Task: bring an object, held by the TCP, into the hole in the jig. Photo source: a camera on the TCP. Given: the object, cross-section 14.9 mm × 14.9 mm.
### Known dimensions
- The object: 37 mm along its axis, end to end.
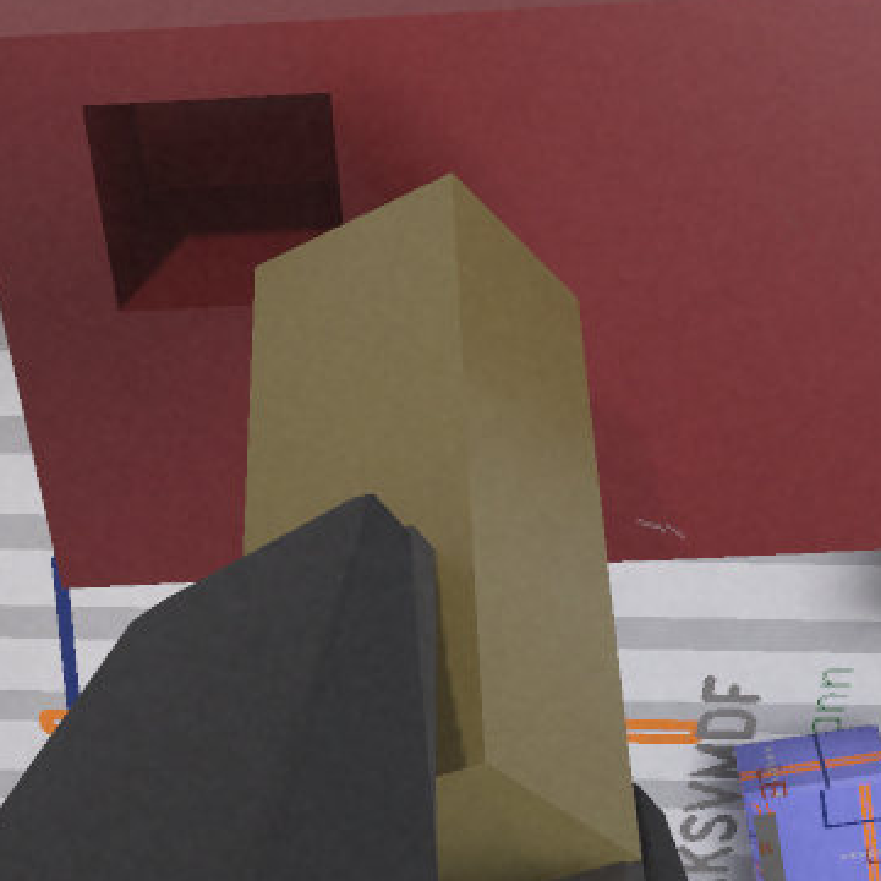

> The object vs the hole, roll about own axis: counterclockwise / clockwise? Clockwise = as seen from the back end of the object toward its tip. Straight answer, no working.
counterclockwise

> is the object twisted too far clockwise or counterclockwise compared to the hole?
counterclockwise

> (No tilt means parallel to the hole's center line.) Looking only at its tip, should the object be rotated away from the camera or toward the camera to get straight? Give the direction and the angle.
Away from the camera, 17°

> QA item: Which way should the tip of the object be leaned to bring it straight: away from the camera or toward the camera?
The tip should be leaned 17° away from the camera.

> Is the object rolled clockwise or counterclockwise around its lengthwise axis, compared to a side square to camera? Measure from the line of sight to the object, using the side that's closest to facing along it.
counterclockwise

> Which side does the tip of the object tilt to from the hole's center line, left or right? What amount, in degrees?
3 deg left

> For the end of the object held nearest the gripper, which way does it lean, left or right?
right

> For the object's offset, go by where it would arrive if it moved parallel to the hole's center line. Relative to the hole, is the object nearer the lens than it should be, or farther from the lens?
Nearer

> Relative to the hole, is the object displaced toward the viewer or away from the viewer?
Toward the viewer

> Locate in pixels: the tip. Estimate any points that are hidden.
(419, 283)

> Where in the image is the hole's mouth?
(220, 206)

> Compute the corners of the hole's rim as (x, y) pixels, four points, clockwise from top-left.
(81, 105), (330, 92), (350, 300), (118, 312)

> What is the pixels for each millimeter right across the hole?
14.3

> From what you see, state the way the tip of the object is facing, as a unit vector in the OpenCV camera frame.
[-0.03, -0.76, 0.65]

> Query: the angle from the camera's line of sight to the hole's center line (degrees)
31

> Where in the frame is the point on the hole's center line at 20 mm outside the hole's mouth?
(190, 375)

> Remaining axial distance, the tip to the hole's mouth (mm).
12 mm

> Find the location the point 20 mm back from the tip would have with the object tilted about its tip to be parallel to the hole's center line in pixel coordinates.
(420, 484)

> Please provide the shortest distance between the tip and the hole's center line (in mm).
14
